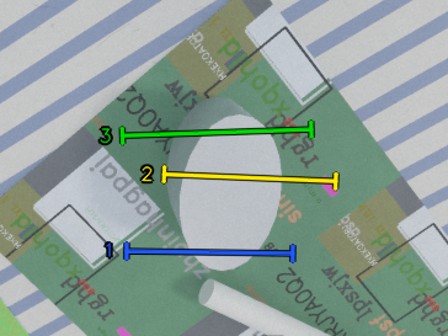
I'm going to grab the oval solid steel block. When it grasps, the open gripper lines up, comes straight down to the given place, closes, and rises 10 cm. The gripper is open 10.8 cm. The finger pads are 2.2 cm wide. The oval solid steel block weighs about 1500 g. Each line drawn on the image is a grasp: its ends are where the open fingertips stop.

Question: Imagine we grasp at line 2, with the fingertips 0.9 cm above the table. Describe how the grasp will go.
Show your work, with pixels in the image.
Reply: Open fingertips: (164, 174) and (335, 181)
Way in: clear.
The fingers overlap it by 3.6 cm from their tips.
Width at the pads: 5.6 cm
Once gripped, the pads press on it head-on.
Weight: about 1500 g
Center of mass: (220, 181), 0.2 cm horizontally from the middle of where it's gripped
The pads can hold that.
Answer: It's held firmly, and lifts cleanly.
